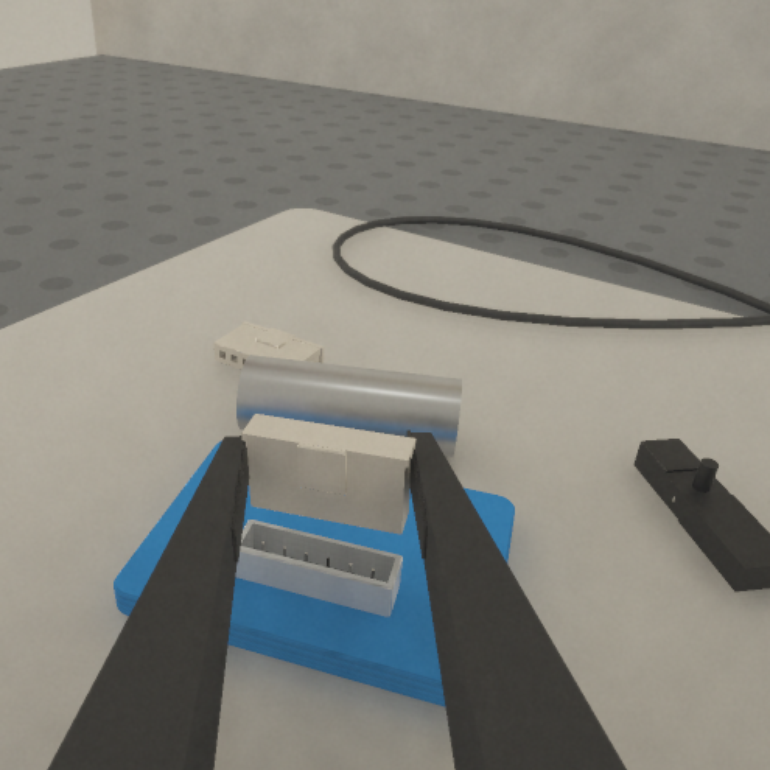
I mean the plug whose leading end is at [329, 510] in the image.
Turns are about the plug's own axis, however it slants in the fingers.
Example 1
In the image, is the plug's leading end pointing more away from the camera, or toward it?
Away
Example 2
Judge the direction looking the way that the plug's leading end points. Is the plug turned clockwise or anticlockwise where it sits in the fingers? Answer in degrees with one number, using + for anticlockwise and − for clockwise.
-17.3
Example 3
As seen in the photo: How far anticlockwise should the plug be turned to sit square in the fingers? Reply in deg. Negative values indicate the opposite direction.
17.3
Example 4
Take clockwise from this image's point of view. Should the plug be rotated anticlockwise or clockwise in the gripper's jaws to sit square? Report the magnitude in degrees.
Anticlockwise, 17.3 deg
